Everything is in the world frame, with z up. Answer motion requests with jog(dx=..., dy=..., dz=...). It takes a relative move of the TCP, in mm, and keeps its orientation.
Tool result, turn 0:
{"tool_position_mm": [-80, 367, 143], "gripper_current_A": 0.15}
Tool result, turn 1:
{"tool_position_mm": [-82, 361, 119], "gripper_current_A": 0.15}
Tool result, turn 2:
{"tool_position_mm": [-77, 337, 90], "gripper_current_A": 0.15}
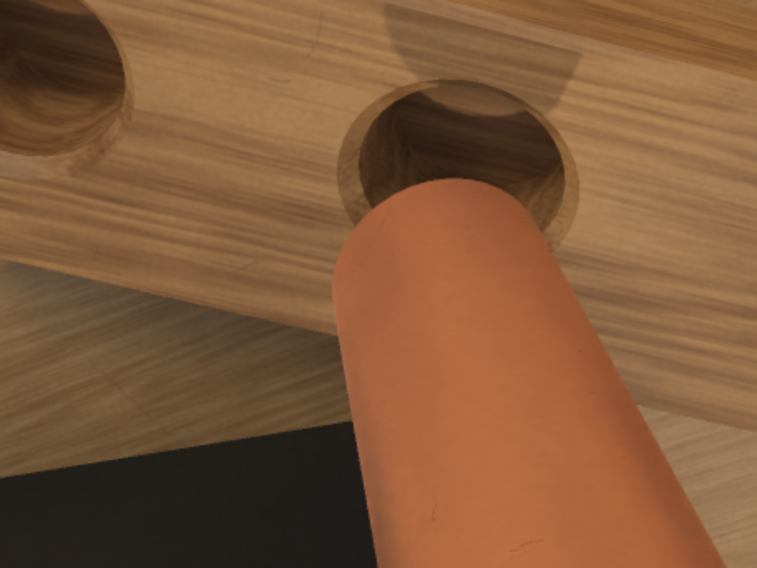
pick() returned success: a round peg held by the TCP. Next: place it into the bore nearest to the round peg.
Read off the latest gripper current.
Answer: 0.15 A
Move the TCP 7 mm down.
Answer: jog(dx=0, dy=0, dz=-7)
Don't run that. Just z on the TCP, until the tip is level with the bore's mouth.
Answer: jog(dx=0, dy=0, dz=-21)
